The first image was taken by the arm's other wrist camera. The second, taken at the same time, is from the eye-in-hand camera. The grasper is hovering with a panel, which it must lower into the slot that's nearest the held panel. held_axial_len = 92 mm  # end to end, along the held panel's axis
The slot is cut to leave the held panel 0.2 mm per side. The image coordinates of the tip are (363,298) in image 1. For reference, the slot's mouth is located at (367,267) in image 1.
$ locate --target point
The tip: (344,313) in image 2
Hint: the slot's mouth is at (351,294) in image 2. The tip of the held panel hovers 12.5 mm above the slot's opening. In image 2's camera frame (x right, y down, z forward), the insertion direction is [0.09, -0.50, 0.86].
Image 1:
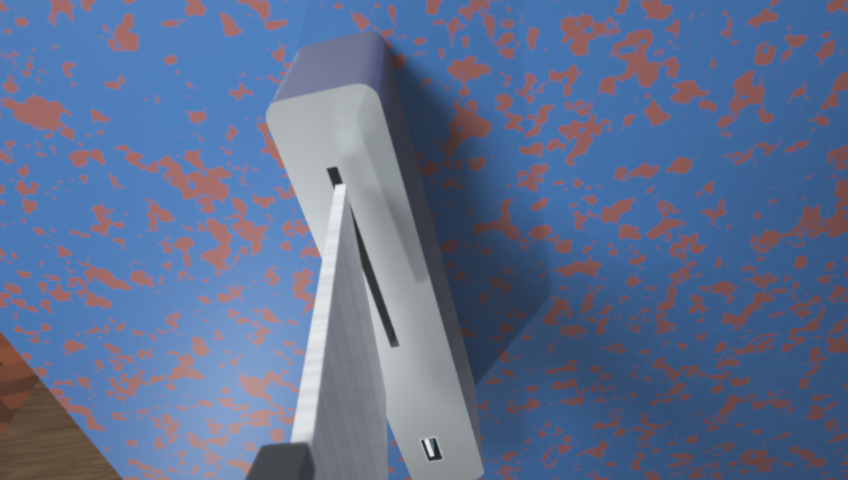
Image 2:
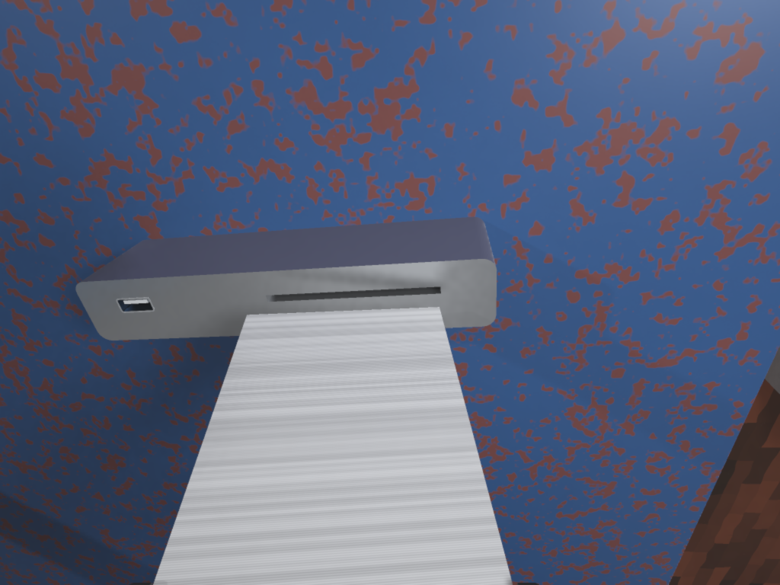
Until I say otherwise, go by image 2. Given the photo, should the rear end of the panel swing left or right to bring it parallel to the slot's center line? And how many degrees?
Left, 10 deg
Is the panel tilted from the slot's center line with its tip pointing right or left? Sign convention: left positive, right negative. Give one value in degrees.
10
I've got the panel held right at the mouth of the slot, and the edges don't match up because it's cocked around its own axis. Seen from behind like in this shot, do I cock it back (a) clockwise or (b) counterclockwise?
b
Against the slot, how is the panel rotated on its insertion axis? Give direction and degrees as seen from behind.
Clockwise 6°
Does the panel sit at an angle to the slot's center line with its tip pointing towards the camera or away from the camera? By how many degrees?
Towards, 1 deg
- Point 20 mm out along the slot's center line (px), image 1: (361,319)
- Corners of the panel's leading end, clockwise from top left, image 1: (335,186), (346,184), (386,392), (377,393)
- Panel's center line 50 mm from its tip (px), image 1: (357,454)
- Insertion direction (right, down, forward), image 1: [-0.02, -0.57, 0.82]
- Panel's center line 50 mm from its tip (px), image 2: (339,446)
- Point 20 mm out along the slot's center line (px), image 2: (340,327)
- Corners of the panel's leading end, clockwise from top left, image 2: (248,314), (438,306), (437,312), (249,320)
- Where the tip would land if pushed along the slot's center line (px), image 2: (351,294)
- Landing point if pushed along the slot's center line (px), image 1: (366,267)
